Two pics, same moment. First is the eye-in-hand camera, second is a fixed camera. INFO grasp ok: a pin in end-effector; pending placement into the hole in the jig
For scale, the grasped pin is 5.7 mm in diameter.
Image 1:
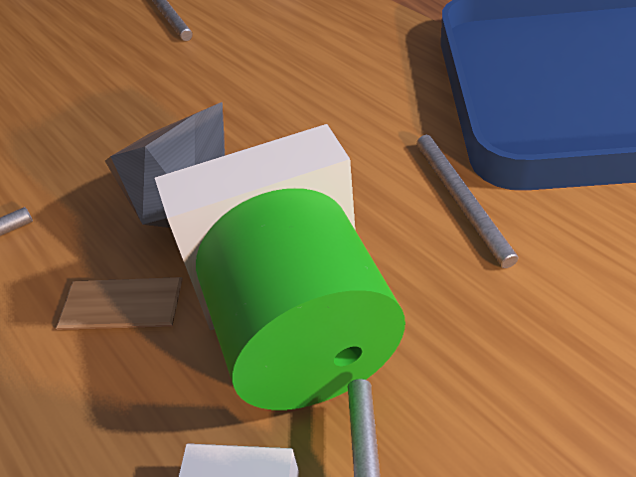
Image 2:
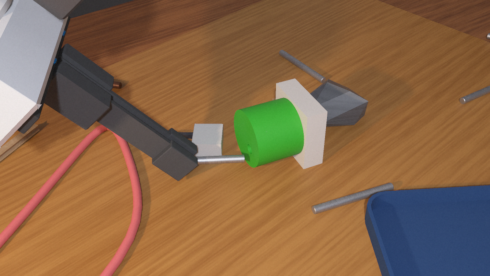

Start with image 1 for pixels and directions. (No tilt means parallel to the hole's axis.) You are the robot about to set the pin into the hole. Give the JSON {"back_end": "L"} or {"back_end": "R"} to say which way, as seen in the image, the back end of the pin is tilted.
{"back_end": "L"}
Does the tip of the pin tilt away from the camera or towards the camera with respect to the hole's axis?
away
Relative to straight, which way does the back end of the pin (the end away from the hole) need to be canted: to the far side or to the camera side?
Far side
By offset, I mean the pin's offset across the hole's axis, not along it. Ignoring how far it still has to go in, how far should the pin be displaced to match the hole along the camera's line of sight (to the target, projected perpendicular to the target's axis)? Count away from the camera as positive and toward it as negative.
-6.7 mm
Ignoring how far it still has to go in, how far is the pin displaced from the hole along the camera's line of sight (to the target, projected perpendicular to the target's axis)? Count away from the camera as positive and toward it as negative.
+6.7 mm
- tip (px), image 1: (359, 384)
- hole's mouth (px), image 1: (348, 356)
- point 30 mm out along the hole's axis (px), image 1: (402, 468)
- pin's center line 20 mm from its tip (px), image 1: (365, 462)
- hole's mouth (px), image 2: (249, 149)
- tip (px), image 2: (244, 158)
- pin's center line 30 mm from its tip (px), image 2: (202, 160)
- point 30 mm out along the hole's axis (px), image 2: (210, 160)
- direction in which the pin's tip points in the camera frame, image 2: [0.99, -0.04, 0.09]
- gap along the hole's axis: 4.5 mm
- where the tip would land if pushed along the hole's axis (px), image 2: (250, 156)
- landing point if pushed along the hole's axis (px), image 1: (351, 369)
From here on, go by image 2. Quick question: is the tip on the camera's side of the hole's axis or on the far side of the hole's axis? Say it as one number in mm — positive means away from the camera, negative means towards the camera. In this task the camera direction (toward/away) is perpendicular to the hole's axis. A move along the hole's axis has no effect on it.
+4.1
